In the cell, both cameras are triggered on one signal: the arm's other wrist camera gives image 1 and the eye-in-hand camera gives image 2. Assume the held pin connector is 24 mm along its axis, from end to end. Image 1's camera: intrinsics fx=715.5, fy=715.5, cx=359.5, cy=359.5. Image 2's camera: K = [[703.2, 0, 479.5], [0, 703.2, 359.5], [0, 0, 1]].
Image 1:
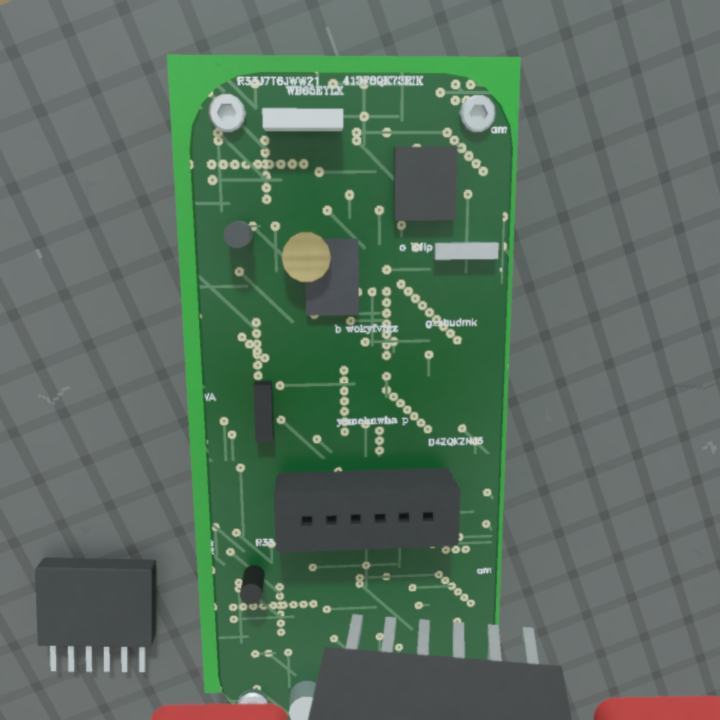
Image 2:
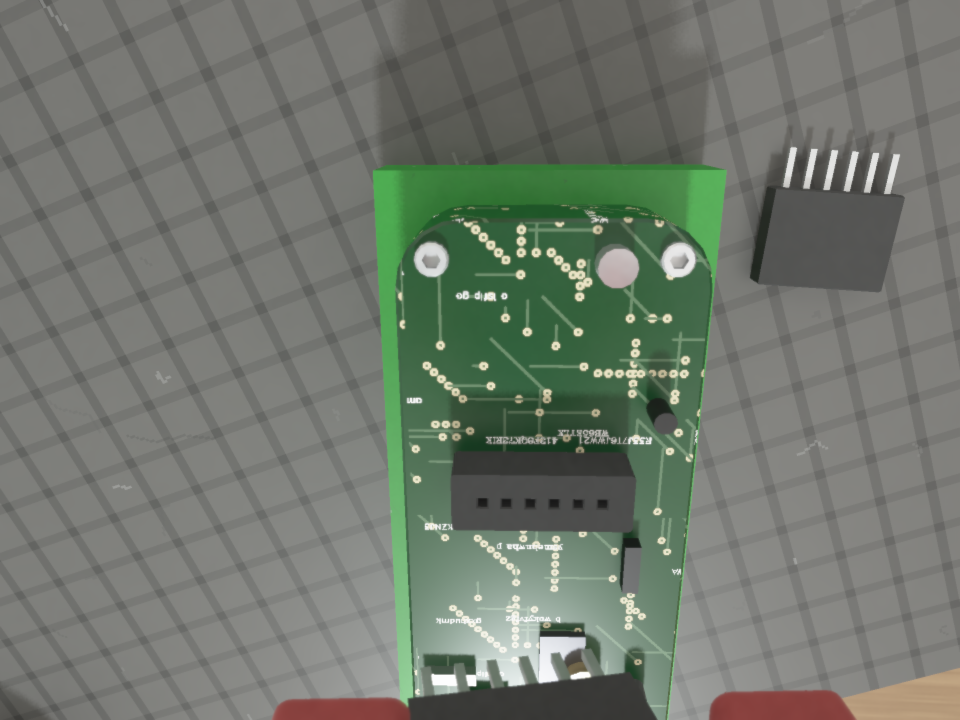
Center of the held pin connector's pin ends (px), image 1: x=441, y=625
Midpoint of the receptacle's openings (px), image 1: x=367, y=519
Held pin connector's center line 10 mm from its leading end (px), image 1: x=439, y=700
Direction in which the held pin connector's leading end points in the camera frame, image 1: [0.12, -0.34, 0.93]
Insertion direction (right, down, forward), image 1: [-0.07, -0.21, 0.98]
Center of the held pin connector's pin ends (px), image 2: x=507, y=662
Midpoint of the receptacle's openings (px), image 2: x=542, y=503
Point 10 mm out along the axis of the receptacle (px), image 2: x=546, y=543
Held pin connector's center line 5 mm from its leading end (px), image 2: x=517, y=692
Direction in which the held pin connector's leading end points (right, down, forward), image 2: [-0.16, -0.19, 0.97]
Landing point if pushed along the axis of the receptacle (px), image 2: x=505, y=514
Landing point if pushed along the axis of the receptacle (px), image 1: x=404, y=506
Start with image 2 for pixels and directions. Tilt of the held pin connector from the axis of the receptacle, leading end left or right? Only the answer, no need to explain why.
Left
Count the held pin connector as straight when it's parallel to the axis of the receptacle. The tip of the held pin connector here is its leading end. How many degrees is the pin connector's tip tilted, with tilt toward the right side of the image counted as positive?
-11°
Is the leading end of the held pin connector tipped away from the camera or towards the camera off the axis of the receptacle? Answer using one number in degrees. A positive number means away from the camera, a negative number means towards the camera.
7
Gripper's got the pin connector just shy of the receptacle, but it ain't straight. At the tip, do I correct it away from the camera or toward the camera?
Toward
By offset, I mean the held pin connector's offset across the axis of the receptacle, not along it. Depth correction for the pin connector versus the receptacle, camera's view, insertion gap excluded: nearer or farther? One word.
nearer
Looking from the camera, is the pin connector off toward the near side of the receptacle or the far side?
Far side
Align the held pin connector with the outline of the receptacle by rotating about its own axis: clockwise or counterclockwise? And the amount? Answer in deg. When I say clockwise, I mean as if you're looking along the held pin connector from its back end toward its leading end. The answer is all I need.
0°
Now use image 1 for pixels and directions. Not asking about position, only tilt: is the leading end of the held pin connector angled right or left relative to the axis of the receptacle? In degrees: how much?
Right, 12°
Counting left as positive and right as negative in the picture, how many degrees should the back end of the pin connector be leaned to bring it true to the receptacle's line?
-12°
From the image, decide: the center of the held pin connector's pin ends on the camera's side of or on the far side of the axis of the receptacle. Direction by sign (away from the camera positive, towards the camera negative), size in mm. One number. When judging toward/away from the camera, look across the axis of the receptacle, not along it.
-0.6
